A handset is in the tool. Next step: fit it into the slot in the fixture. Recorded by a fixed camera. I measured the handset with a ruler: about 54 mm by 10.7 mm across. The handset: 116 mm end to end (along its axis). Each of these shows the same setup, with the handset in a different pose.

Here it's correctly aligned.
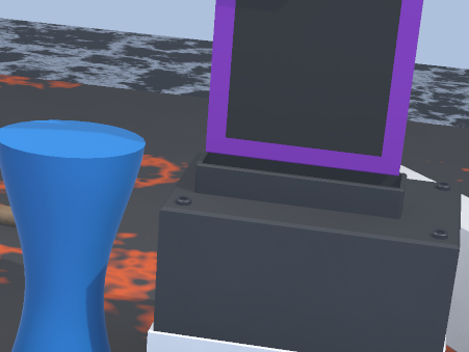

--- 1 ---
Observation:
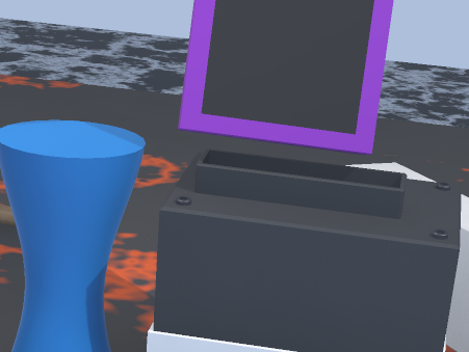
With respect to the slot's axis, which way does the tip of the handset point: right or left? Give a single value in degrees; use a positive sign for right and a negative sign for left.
-2
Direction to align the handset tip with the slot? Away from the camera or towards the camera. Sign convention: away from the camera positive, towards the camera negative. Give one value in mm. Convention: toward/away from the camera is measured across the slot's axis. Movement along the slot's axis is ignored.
-1.7
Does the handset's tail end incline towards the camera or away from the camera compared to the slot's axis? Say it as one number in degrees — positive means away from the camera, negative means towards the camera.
+20
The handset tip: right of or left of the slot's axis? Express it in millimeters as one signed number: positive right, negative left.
-8.7
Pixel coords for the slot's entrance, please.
(302, 168)
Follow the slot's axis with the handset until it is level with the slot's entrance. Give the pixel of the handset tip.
(271, 163)
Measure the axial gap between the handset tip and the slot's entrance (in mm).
6.3

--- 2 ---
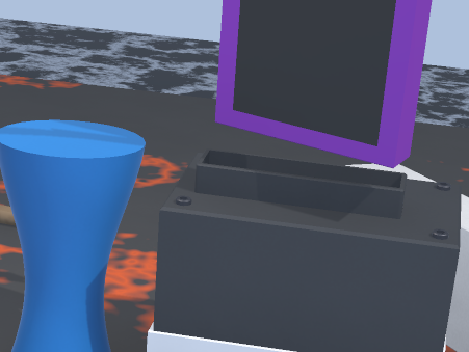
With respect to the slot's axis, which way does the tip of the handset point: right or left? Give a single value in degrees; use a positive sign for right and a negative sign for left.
0
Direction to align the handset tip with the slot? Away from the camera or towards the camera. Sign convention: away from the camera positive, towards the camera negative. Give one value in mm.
+7.3
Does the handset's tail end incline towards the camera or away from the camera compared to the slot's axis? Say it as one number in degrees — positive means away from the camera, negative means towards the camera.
-3
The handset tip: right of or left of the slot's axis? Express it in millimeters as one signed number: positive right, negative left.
+1.3
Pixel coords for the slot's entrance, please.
(302, 168)
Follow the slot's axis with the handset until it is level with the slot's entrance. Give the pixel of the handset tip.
(306, 177)
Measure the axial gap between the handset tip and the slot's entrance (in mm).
10.9
